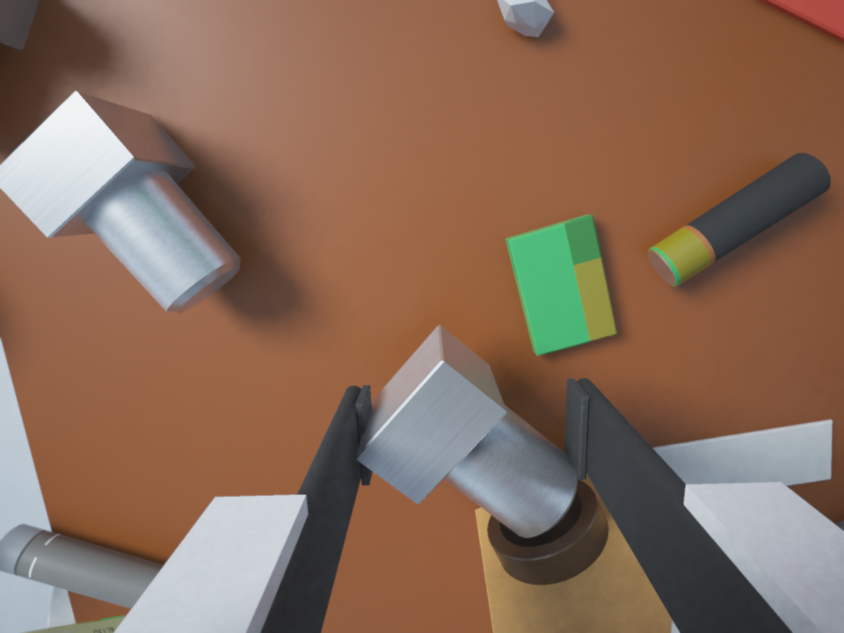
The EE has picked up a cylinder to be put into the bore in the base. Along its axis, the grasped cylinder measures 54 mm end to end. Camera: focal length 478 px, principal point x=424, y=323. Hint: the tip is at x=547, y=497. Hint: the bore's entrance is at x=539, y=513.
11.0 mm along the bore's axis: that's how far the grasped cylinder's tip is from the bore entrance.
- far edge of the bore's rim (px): x=528, y=489

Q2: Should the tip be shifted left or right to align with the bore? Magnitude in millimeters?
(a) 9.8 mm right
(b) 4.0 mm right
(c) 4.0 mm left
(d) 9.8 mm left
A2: c

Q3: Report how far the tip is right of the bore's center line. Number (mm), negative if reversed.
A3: 4.0
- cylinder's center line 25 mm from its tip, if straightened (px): x=512, y=425

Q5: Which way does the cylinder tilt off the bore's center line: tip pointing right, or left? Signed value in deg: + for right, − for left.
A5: 24
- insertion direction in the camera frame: [0.44, 0.87, 0.21]
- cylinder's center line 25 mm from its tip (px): x=481, y=446
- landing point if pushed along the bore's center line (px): x=561, y=528

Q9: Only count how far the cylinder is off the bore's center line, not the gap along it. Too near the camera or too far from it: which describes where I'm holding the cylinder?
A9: Too near the camera.
